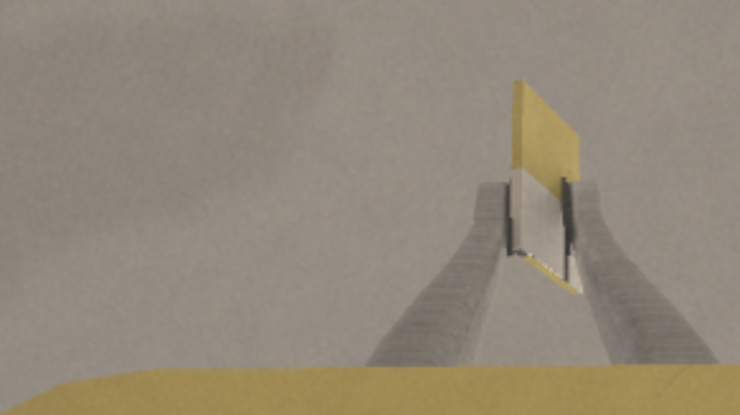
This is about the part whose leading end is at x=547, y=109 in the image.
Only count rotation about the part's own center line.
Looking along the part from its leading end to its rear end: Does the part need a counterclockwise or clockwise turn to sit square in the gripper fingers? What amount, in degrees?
counterclockwise, 27°
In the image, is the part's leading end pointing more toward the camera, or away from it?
away
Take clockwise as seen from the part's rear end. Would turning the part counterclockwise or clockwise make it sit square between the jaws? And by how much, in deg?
clockwise, 27°
